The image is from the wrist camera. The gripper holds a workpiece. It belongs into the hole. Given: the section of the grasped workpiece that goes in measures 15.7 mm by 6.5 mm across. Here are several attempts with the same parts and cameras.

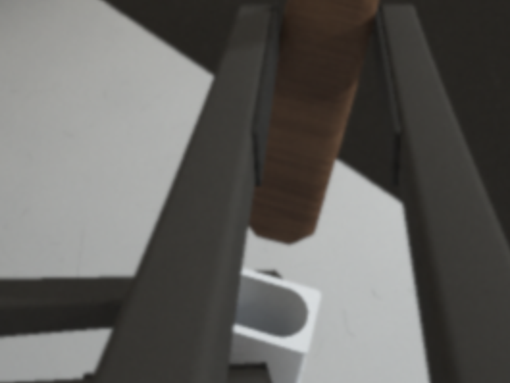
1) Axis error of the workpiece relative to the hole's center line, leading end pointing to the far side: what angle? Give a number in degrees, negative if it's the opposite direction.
-1
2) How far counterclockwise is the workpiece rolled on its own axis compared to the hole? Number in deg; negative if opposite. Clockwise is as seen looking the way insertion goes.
4
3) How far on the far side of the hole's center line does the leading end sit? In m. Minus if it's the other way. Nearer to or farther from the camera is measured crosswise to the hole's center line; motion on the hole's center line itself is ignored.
0.0072
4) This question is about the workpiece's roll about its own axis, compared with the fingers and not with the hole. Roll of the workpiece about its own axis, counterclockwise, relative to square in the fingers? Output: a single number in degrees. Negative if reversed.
-7
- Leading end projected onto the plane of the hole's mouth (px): (266, 274)
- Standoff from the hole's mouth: 0.0119 m

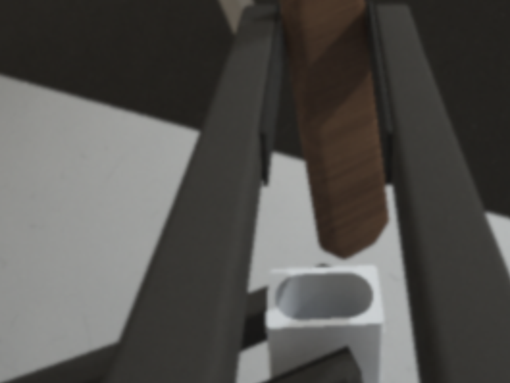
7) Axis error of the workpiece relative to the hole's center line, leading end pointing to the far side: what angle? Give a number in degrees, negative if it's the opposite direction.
-1
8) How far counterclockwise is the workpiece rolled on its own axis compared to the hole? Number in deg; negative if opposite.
28
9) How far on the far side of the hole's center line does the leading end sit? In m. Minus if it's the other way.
0.0011
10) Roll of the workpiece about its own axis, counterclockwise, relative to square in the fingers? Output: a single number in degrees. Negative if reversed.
30
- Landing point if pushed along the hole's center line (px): (355, 291)
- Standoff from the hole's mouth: 0.0124 m

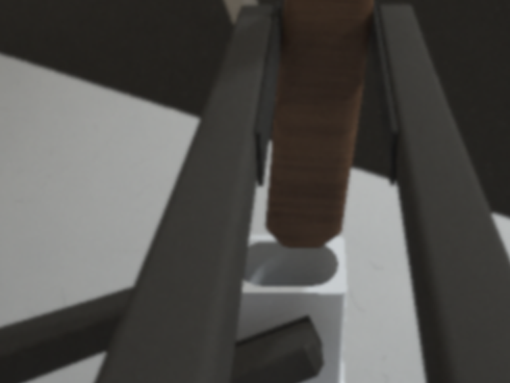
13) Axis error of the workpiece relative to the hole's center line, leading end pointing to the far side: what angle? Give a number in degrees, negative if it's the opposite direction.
0
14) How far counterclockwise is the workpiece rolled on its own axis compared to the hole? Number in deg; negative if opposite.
2
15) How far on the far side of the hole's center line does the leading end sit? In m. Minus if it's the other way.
0.0026
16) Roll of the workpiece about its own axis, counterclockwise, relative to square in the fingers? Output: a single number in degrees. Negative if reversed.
4
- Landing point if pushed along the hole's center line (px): (301, 252)
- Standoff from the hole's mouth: 0.0033 m

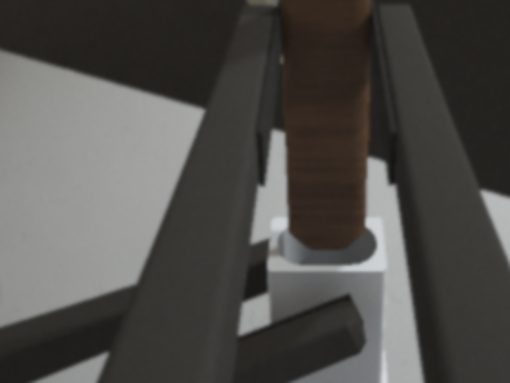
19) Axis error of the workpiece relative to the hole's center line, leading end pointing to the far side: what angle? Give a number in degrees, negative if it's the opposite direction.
0
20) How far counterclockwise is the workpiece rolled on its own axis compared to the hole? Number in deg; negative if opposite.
0
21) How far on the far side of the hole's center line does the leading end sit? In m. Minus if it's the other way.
0.0000
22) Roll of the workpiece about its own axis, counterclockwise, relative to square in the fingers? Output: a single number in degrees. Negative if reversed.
0
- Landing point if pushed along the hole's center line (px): (327, 242)
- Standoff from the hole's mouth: 0.0002 m

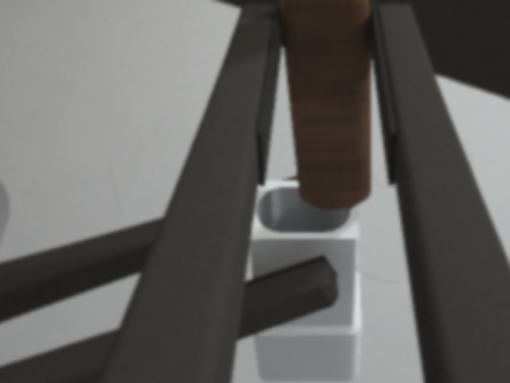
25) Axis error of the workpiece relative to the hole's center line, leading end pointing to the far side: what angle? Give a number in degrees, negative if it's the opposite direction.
0
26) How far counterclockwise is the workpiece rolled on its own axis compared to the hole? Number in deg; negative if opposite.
0
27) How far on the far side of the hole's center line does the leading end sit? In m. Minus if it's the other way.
0.0014
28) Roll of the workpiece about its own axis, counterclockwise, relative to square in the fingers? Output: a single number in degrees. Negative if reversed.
0
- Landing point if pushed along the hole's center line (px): (335, 202)
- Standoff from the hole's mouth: 0.0003 m

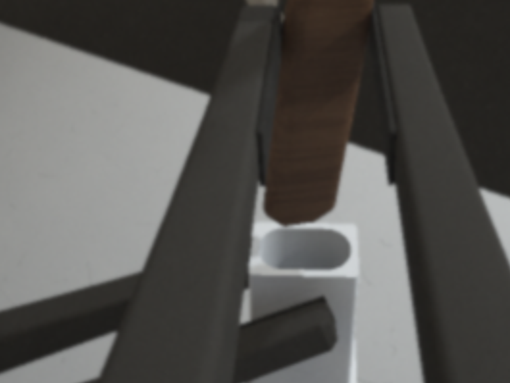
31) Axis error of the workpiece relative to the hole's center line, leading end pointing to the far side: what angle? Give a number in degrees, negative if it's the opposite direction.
5
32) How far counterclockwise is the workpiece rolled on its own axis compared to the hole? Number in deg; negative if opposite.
16
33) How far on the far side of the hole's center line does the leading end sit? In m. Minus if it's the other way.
-0.0008
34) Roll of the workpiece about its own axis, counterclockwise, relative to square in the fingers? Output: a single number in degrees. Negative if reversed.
16
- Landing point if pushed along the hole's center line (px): (297, 251)
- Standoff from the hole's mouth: 0.0099 m
